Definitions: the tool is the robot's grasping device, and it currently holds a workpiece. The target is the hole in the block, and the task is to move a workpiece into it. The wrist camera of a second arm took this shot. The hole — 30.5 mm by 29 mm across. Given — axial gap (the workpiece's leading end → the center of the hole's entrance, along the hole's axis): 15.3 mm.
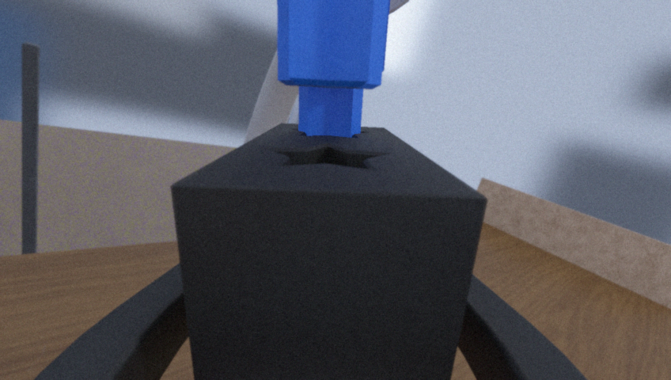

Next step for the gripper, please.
It's lined up and straight, so push it straight in.
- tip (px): (329, 87)
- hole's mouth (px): (326, 154)
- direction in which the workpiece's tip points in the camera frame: [-0.04, 0.96, 0.29]
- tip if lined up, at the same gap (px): (329, 87)
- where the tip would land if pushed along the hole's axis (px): (326, 154)
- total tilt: 1°
